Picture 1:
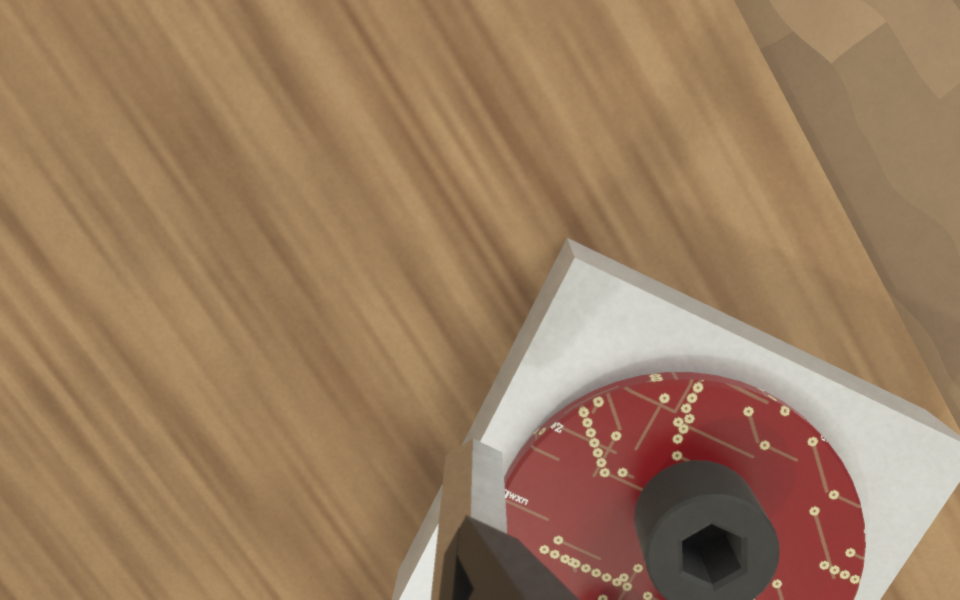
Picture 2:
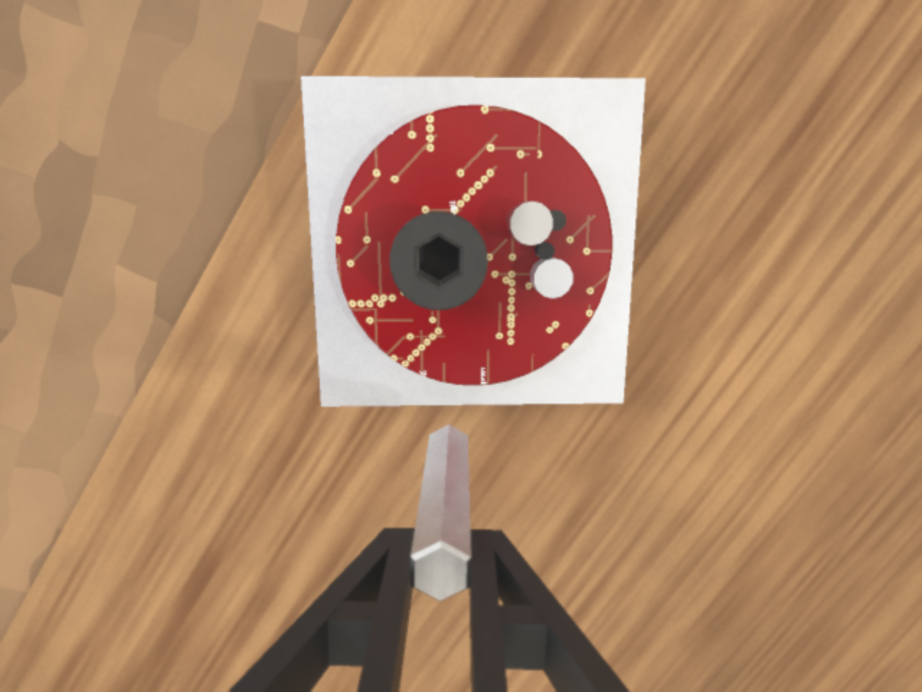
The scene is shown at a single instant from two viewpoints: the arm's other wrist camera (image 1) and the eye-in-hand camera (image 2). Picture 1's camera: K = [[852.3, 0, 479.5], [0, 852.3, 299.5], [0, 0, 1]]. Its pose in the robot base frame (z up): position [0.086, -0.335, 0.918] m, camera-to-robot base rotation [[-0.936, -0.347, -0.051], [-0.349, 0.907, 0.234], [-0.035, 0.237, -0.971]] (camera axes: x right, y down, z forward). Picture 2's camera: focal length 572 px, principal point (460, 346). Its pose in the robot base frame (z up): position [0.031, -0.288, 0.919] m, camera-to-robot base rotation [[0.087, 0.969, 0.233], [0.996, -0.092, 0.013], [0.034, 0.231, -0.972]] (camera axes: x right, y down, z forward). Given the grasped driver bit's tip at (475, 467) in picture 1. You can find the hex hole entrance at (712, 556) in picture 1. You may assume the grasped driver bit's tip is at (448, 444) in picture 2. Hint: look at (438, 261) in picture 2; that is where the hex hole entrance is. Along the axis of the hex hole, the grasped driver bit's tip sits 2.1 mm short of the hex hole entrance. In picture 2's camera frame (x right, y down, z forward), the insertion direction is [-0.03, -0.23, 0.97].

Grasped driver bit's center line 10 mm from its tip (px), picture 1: (474, 502)
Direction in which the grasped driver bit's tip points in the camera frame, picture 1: [0.00, -0.21, 0.98]
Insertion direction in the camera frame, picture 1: [0.03, -0.24, 0.97]
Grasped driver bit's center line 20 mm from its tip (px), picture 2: (445, 494)
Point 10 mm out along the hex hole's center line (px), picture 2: (438, 267)
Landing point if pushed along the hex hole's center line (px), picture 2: (448, 439)
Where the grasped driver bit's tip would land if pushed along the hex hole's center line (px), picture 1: (475, 460)

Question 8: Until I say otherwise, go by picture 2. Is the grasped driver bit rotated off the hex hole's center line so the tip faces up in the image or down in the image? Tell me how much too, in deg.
1° down

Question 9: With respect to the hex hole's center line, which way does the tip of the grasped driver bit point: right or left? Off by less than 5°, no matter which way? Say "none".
none

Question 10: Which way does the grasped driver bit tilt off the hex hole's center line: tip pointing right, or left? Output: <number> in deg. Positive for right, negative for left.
2

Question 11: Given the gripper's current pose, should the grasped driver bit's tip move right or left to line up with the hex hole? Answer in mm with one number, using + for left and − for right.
1.5

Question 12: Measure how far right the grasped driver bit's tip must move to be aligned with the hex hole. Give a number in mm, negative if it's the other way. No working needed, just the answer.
-1.5

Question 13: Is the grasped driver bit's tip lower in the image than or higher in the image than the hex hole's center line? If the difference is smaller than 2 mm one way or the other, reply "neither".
Lower

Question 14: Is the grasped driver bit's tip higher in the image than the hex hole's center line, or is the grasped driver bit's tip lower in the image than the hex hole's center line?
Lower
